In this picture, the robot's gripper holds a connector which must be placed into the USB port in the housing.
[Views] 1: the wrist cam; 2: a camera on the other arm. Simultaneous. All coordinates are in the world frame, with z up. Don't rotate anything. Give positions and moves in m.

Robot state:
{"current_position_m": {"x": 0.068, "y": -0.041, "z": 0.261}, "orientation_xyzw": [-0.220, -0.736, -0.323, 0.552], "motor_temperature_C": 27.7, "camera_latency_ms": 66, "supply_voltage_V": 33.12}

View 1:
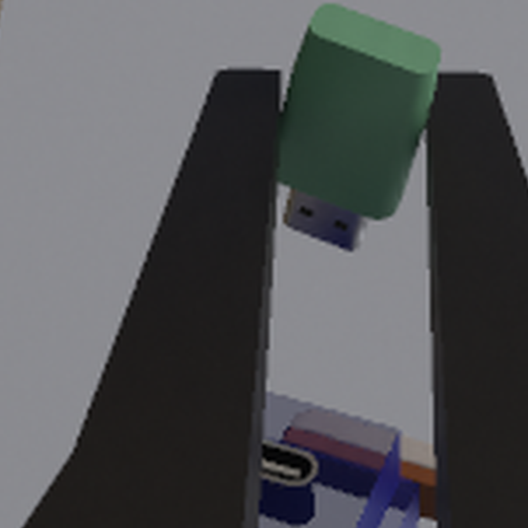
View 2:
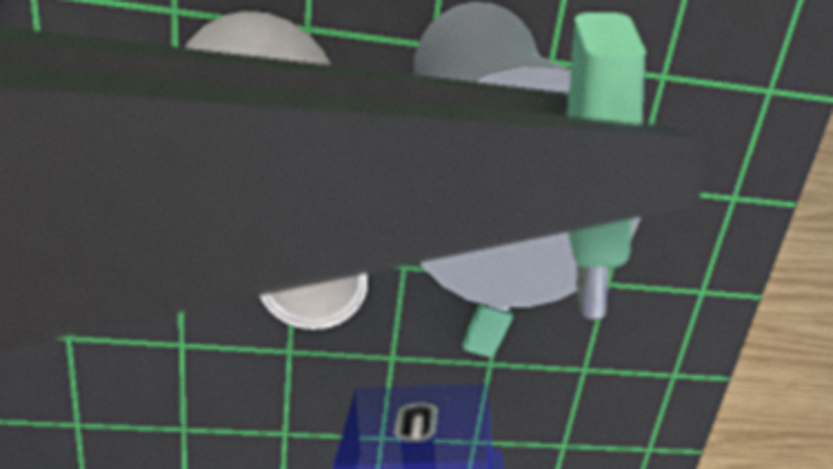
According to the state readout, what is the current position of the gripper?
{"x": 0.068, "y": -0.041, "z": 0.261}
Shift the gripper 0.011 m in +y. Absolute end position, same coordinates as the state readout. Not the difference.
{"x": 0.068, "y": -0.030, "z": 0.261}
